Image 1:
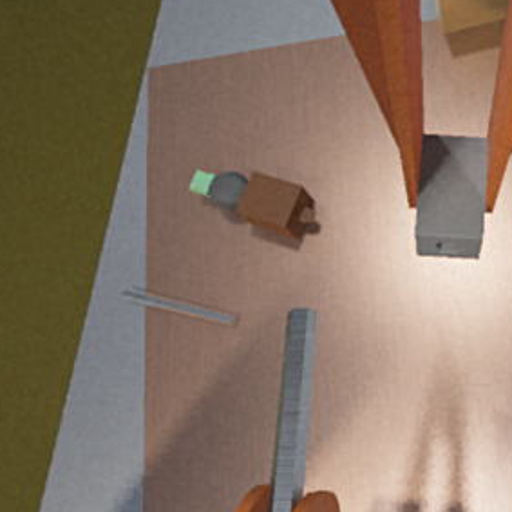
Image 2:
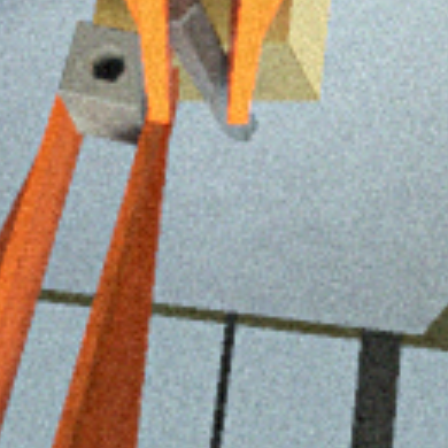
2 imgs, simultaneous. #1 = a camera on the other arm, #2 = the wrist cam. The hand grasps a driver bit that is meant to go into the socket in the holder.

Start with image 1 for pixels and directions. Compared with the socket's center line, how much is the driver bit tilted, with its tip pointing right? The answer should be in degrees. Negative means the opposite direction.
-3

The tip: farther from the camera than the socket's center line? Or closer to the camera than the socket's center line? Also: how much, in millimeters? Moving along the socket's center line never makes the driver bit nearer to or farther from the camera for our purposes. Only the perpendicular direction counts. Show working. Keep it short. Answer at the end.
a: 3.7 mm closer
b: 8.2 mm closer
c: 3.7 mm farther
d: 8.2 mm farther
Image 1: tip at (302, 311), socket at (448, 248)
Image 2: tip at (240, 125), socket at (107, 63)
Let g be the gap along the axis, d the offset away from image 1's camera, and s the offset to the right in image 1
s ≈ -27.8 mm
In image 1 it looks 13.6 mm out along the axis: 0.93 g + 0.35 d + 0.04 s = 13.6
In image 2 it looks 15.8 mm across the axis (right is positive): 0.65 d - 0.76 s = 15.8
Solving: g = 18.9 mm, d = -8.2 mm
=> b

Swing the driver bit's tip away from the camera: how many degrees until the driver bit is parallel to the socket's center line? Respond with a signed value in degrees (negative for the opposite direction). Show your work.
If it were straight, the driver bit would be seen about 76° from end-on
It's seen about 69° from end-on
Its back end leans 76 - 69 = 7° closer to the camera, so its tip points farther from the camera
=> -7
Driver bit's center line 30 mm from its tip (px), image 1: (287, 478)
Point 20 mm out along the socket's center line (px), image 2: (91, 17)
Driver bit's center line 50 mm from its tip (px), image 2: (187, 26)
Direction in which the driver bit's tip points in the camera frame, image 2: [0.14, 0.11, 0.98]
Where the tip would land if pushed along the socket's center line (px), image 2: (242, 159)
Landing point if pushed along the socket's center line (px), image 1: (315, 219)

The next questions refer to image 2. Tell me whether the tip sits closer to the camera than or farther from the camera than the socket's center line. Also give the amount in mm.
Closer, 22.2 mm

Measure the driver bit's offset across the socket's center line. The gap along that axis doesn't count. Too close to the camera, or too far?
Too close.

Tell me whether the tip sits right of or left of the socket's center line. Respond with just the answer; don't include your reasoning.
Right

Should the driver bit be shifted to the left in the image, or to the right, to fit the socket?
It should be shifted to the left.
